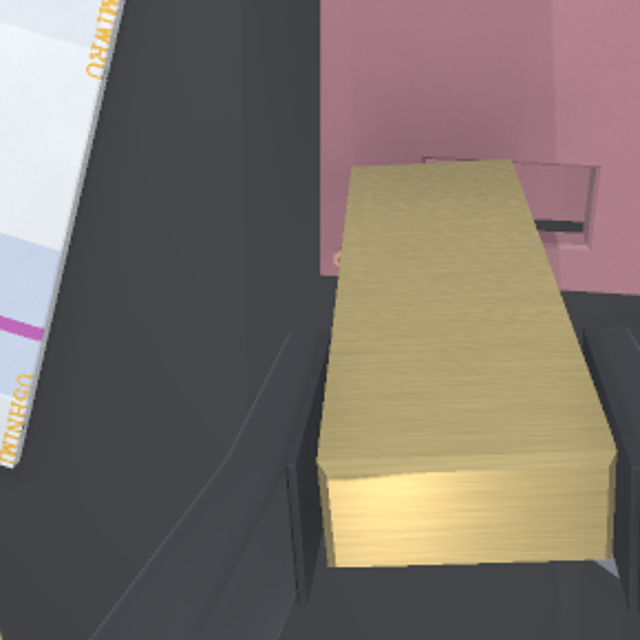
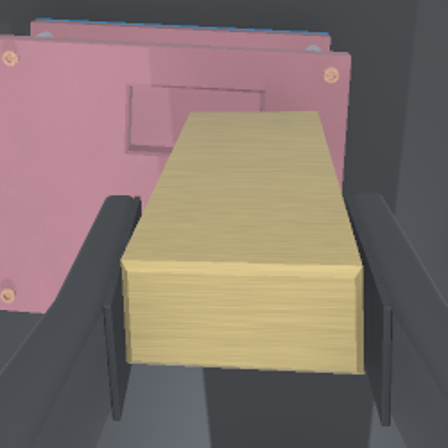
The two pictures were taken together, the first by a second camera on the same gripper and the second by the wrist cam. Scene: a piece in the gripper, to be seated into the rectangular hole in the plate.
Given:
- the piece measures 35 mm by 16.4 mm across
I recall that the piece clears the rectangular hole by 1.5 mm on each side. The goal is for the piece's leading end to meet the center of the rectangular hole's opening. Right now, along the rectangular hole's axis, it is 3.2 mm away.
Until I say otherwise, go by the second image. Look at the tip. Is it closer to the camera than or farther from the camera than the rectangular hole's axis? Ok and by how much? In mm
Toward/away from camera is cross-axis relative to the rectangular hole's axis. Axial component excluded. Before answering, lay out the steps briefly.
The second image: tip at (254, 139), rectangular hole at (194, 122)
The first image: tip at (432, 194), rectangular hole at (507, 204)
Let g be the gap along the axis, d the offset away from the second image's camera, and s the offset to the right in the second image
s ≈ 17.0 mm
In the second image it looks 1.4 mm out along the axis: 0.28 g + 0.95 d - 0.16 s = 1.4
In the first image it looks -4.5 mm out along the axis: 0.43 g - 0.89 d - 0.17 s = -4.5
Solving: g = 3.2 mm, d = 3.4 mm
Answer: farther, 3.4 mm

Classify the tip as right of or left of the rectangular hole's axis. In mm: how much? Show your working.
Tip at (254, 139), rectangular hole at (194, 122)
Gap along the axis ≈ 3.2 mm
Pushed straight in, it lands at (253, 136)
Its miss has a component of 59.8 px right
Scale that way ≈ 3.52 px/mm
Offset = 59.8 / 3.52 = 17.0 mm
Answer: right, 17.0 mm

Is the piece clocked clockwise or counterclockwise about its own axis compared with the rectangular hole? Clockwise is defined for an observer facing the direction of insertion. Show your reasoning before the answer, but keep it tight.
Across its tip, its midline runs from (196, 139) to (313, 139)
Matched to the rectangular hole, that would run from (196, 134) to (313, 144)
So it's rolled about 5° counterclockwise
Answer: counterclockwise

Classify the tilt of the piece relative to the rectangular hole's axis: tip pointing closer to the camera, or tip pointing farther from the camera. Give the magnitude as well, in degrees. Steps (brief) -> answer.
Tip at (254, 139)
50 mm back along its center line: (248, 210)
If it were straight, that would be at (264, 212)
The difference has a component of 1.5 px closer to the camera
At about 4.69 px/mm, that's 1.5 / 4.69 = 0.3 mm
Its back end leans asin(0.3 / 50) = 0° that way
Answer: 0 degrees
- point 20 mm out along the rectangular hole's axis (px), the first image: (514, 246)
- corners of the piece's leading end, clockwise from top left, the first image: (357, 169), (505, 162), (505, 219), (361, 226)
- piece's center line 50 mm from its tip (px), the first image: (446, 323)
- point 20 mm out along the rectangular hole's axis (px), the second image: (190, 144)
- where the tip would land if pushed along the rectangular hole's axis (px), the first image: (432, 188)
